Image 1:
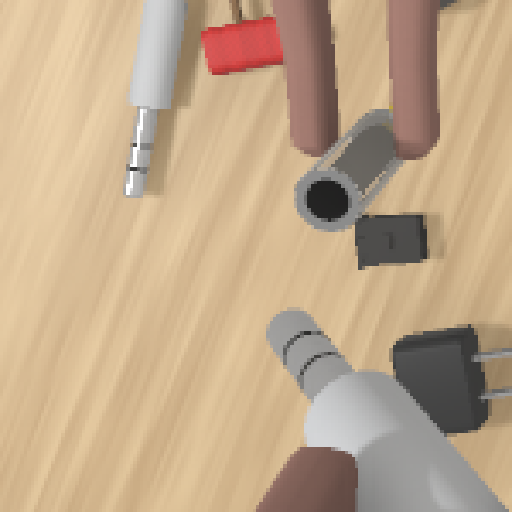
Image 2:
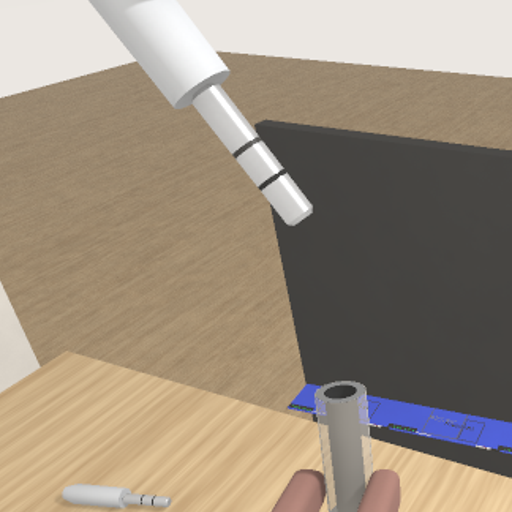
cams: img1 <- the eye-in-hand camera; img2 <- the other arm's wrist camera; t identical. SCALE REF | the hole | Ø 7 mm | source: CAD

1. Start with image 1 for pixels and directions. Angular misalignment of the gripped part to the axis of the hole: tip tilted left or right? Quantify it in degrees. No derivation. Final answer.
left, 33°

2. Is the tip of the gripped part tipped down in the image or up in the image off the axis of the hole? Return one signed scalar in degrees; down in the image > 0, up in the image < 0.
-1

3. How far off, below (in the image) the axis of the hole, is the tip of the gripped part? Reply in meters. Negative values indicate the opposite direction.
0.0053

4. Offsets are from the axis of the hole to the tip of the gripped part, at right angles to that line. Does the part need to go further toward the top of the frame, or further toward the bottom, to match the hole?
Further toward the top

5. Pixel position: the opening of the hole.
(327,200)

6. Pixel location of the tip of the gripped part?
(288,328)

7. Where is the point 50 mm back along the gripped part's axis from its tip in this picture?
(416,497)

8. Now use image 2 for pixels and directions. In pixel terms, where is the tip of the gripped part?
(302,219)

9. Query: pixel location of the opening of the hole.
(340,391)

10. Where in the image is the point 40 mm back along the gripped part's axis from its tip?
(165,42)

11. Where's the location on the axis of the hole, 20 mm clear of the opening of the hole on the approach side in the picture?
(331,304)

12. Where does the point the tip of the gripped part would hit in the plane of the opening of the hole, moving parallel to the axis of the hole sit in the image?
(321,381)

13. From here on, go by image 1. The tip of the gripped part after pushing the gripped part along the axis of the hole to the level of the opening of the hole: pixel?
(364,232)

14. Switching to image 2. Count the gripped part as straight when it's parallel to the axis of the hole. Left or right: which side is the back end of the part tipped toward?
Left
